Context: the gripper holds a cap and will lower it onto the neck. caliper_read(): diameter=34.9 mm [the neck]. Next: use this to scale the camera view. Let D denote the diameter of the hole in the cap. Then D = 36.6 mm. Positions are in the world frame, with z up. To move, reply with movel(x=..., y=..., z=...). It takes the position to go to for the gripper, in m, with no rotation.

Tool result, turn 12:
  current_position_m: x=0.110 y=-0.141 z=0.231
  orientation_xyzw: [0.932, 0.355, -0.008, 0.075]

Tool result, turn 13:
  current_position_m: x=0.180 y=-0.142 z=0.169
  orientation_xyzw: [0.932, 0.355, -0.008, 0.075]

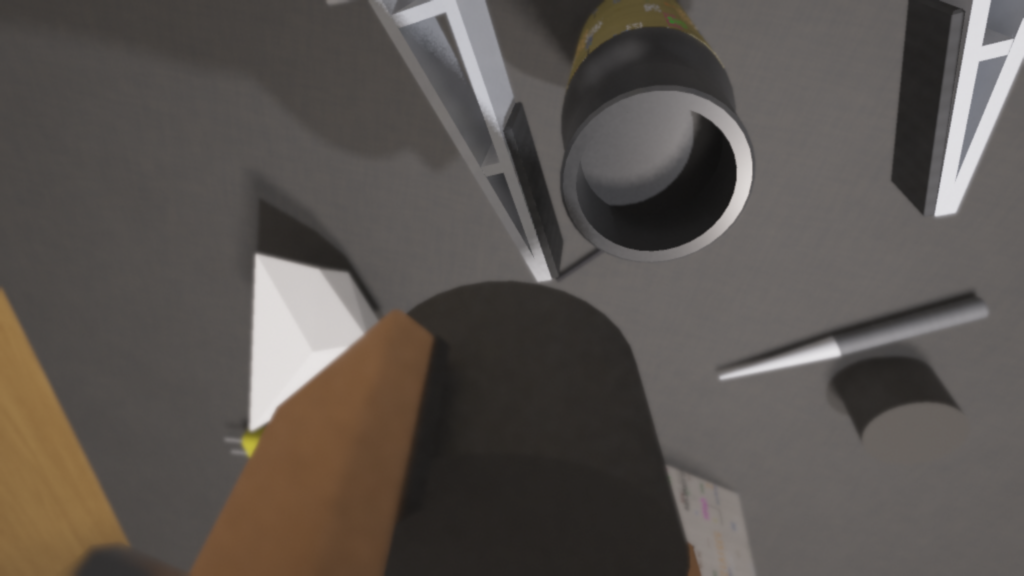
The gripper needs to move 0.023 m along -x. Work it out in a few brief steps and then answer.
Now at x=0.180 y=-0.142 z=0.169
Move by x=-0.023 y=0.000 z=0.000
x: 0.180 - 0.023 = 0.157
y: -0.142 + 0.000 = -0.142
z: 0.169 + 0.000 = 0.169
So: movel(x=0.157, y=-0.142, z=0.169)
